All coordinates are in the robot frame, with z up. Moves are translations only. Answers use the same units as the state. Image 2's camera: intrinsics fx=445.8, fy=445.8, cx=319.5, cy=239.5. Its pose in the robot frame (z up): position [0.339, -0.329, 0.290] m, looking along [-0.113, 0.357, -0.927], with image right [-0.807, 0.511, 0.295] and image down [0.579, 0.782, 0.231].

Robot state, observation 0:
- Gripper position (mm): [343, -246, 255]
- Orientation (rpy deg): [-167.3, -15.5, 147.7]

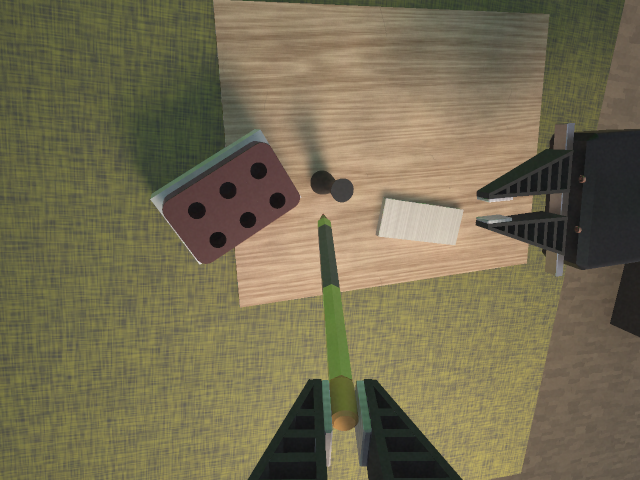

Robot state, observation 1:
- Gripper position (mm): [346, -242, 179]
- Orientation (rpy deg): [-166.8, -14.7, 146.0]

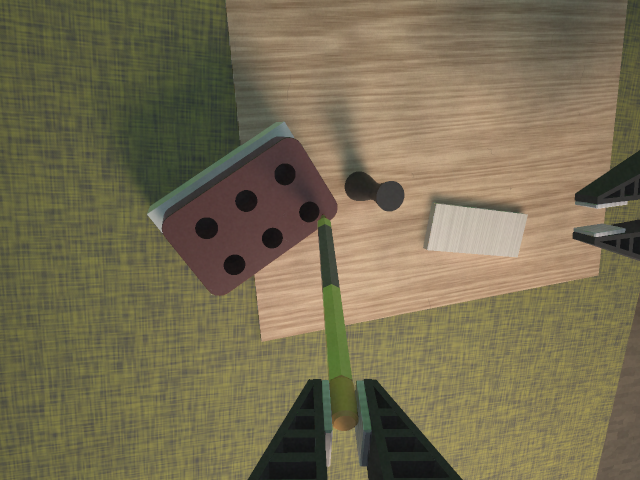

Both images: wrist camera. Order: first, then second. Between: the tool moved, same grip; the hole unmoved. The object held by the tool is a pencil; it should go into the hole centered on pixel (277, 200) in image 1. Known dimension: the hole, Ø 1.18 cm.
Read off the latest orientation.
[-166.8, -14.7, 146.0]
